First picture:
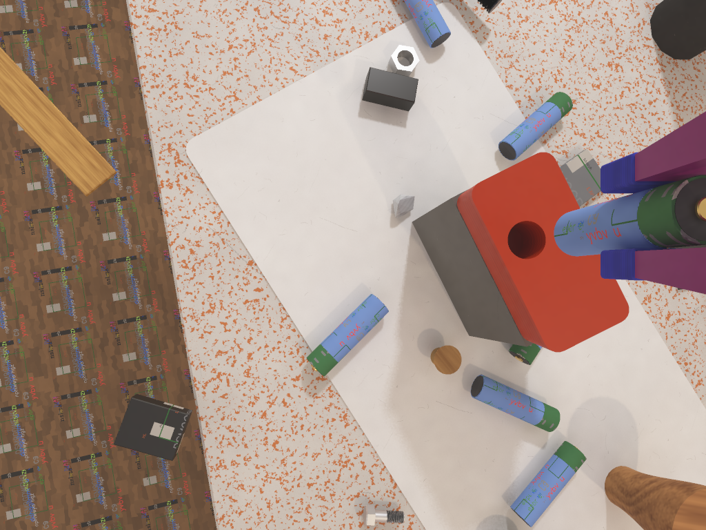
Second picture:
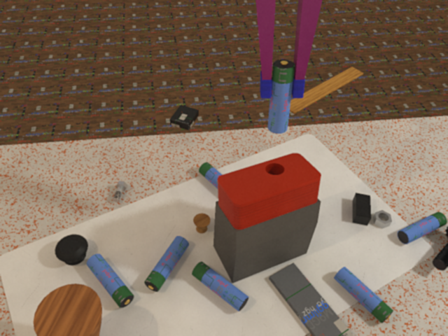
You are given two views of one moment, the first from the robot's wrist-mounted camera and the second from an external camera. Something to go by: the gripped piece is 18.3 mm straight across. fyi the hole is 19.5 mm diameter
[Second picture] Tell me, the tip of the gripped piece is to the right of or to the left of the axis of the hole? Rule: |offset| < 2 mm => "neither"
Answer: neither
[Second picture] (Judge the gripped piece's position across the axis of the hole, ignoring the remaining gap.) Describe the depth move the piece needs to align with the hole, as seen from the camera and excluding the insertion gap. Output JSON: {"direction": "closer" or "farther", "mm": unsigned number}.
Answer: {"direction": "farther", "mm": 1.1}
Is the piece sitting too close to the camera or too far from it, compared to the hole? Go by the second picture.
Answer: Too close
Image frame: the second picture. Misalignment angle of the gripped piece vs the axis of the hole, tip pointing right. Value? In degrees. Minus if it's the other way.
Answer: -2
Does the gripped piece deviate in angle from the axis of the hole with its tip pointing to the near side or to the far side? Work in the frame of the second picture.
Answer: Far side
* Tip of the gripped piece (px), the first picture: (575, 233)
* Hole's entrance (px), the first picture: (526, 239)
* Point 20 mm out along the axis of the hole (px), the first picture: (543, 237)
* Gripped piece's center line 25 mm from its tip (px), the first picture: (613, 226)
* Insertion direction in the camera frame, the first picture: [0.00, 0.00, 1.00]
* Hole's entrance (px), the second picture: (274, 169)
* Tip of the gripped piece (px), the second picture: (277, 128)
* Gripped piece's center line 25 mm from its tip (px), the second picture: (279, 105)
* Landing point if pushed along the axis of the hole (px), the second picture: (274, 169)
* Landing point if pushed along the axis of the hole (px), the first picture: (528, 240)
